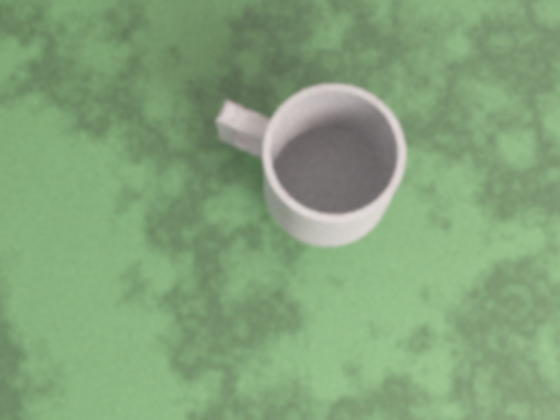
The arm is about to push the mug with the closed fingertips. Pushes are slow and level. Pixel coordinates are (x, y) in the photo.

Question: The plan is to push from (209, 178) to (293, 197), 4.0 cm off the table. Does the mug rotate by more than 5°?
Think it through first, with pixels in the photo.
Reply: In the photo, it goes mostly right.
The center of mass is at (319, 166).
The push's line passes below the center of mass.
Pushing right, below the center of mass, turns it counterclockwise.
Answer: Yes
